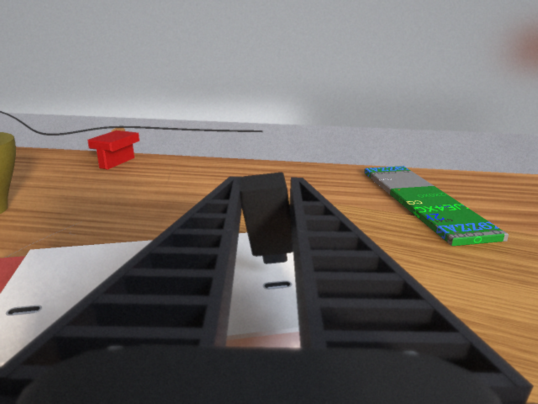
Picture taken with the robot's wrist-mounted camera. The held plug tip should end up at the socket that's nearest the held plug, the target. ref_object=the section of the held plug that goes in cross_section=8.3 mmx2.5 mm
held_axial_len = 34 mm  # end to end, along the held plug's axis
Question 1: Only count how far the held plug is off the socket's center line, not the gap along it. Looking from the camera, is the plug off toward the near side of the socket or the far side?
Far side
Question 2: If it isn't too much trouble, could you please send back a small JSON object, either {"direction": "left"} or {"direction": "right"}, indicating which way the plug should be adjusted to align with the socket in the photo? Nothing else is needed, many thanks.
{"direction": "right"}
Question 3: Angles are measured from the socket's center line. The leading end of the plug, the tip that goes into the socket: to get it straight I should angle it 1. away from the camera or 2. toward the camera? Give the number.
2
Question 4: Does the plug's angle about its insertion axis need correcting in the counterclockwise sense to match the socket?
Yes.
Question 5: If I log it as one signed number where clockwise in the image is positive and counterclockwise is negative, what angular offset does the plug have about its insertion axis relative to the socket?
10.6°
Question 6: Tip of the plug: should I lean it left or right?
Left.
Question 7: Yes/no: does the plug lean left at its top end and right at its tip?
yes
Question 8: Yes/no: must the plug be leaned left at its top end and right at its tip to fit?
no
